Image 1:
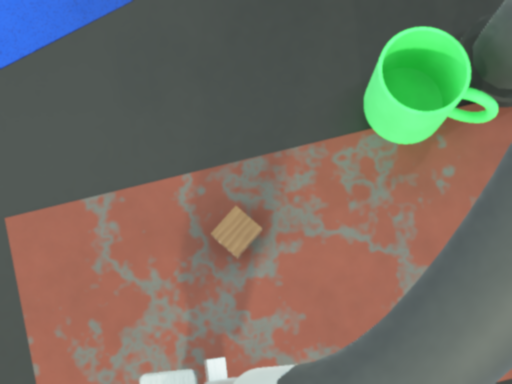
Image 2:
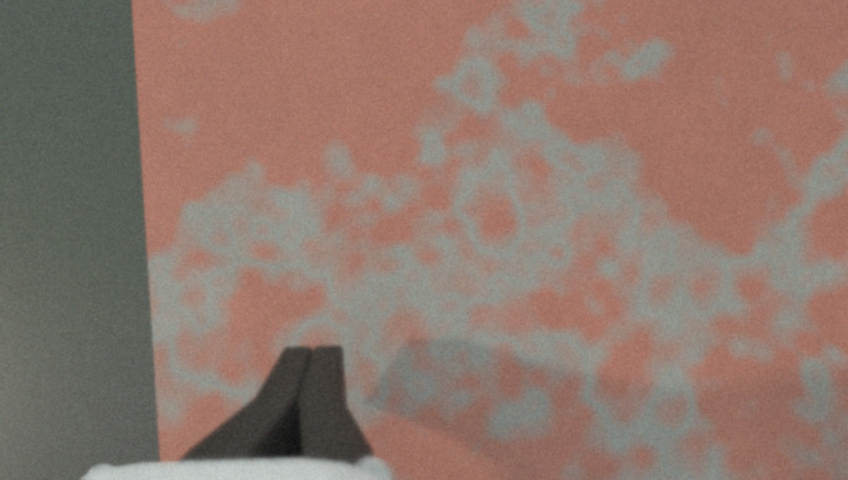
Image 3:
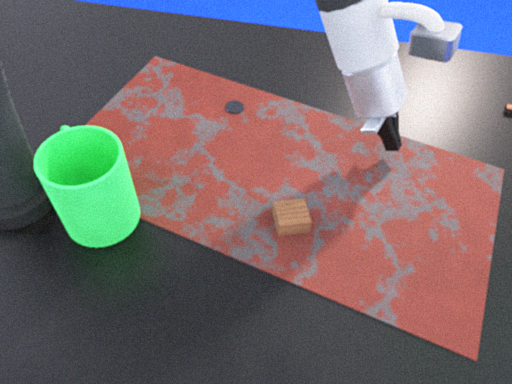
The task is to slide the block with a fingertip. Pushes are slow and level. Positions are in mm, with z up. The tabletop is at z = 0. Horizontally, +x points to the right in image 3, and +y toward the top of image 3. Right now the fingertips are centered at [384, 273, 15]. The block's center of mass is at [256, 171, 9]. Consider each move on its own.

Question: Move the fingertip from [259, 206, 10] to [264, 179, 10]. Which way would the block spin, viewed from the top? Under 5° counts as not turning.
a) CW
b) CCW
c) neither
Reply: a

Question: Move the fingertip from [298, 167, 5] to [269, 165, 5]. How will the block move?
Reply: It slides, and turns clockwise by about 25° (seen from above).

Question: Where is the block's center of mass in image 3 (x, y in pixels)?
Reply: [291, 217]

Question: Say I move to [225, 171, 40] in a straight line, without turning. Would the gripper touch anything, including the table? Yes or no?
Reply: No

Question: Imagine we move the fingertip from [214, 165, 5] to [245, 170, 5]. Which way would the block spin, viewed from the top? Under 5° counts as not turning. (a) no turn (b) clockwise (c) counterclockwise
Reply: a

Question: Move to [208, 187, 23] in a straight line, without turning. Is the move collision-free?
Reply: Yes.
